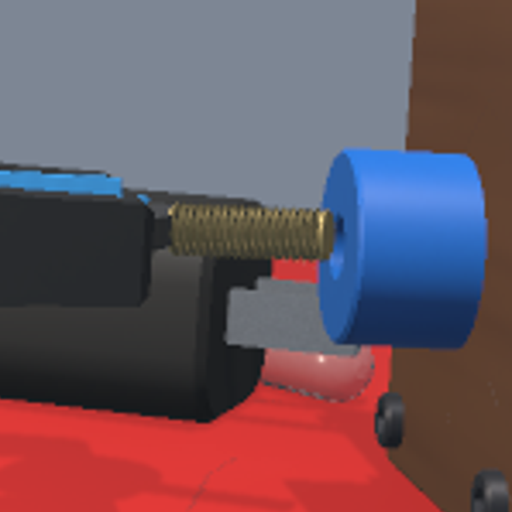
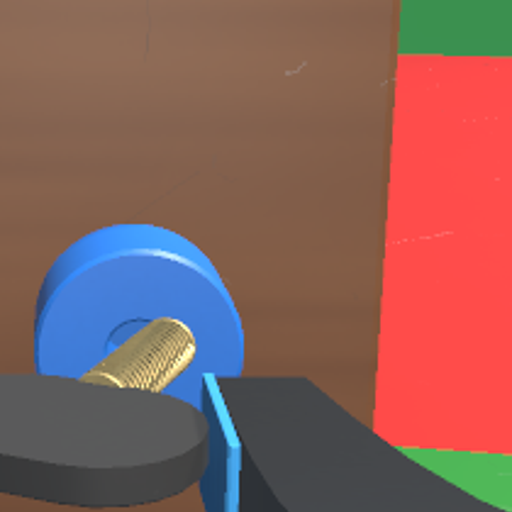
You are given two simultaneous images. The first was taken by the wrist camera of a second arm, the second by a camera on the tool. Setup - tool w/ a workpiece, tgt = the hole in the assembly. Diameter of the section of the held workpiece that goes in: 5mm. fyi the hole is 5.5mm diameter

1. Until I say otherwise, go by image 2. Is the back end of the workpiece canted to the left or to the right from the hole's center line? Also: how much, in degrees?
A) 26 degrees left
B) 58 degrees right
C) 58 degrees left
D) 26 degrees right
A

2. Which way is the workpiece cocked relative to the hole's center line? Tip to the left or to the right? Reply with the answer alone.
right

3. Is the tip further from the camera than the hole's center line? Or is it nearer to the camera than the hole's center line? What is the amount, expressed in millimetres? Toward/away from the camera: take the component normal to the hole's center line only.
0.5 mm nearer

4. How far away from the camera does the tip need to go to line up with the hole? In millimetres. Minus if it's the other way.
0.5
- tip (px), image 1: (328, 235)
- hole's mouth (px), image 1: (337, 245)
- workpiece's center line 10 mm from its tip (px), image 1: (222, 231)
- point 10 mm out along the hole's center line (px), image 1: (229, 240)
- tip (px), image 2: (169, 344)
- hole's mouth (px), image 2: (139, 353)
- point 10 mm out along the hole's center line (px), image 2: (147, 388)
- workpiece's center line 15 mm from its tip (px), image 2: (97, 404)
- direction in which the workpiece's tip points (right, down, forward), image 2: [0.43, -0.29, 0.85]
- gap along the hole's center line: 1.4 mm
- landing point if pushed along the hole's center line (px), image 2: (168, 340)
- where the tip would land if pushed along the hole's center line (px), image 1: (343, 236)
